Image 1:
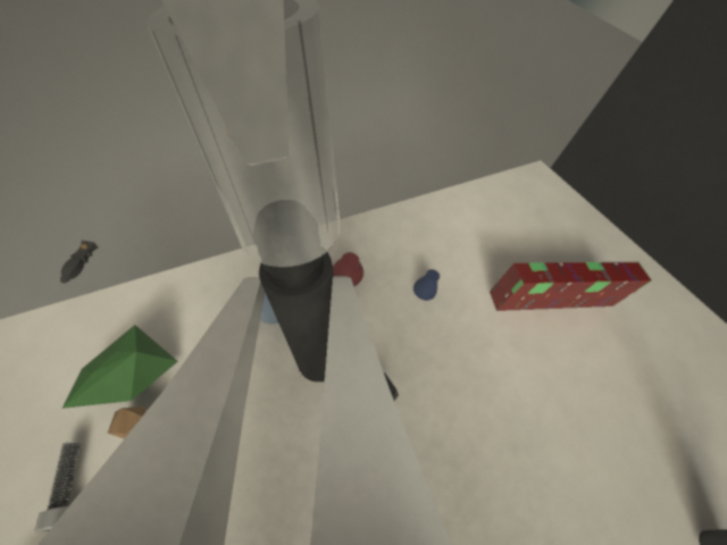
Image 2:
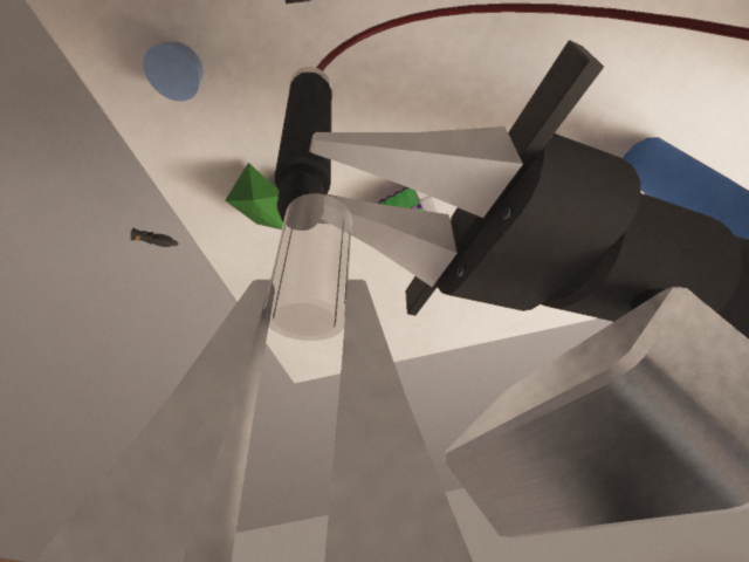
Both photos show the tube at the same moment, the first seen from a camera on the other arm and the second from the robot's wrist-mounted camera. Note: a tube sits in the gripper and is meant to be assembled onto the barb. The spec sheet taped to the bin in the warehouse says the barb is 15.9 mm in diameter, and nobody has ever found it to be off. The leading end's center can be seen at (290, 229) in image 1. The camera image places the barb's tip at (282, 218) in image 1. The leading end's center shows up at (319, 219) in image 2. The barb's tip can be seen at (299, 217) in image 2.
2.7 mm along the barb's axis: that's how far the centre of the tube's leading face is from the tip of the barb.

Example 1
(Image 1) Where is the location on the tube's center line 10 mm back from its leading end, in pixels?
(281, 192)

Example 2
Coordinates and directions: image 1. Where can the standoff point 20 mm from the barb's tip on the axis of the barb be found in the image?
(262, 142)

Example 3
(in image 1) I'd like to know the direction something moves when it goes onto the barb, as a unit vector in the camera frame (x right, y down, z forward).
[0.00, 0.57, 0.82]

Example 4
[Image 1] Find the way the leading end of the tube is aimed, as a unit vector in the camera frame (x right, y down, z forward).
[0.02, 0.63, 0.78]

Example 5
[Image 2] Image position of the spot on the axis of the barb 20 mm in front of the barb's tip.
(295, 262)

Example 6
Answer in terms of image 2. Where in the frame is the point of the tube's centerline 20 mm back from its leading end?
(312, 266)

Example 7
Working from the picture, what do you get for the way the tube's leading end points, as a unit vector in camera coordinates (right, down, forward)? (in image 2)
[0.00, -0.79, 0.62]

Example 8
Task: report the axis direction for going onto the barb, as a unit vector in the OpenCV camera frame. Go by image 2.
[-0.07, -0.78, 0.62]

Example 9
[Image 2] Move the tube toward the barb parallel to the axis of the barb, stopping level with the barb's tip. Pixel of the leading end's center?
(319, 214)

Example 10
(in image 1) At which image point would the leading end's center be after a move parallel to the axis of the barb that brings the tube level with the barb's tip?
(292, 237)

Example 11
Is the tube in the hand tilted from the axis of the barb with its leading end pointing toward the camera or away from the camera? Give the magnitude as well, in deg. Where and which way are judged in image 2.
1° toward

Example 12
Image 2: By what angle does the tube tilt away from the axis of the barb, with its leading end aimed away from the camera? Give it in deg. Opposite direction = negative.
-1

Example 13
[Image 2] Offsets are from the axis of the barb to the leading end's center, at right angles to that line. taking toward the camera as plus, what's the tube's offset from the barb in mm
+2.3 mm

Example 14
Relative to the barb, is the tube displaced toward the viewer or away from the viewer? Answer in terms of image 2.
Toward the viewer

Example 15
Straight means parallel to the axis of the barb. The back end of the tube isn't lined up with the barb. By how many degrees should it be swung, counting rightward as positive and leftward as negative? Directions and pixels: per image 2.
+4°

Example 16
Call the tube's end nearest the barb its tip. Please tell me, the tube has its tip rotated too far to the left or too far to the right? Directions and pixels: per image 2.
Too far to the right.

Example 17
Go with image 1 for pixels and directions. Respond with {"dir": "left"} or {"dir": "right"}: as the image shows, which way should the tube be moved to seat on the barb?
{"dir": "left"}

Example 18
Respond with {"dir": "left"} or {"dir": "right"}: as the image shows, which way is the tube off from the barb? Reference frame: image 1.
{"dir": "right"}

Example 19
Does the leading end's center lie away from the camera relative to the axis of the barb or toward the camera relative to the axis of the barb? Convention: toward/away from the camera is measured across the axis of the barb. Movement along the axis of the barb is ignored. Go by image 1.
Toward

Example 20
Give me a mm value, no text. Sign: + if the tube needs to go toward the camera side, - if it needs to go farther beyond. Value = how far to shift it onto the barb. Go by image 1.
-6.7
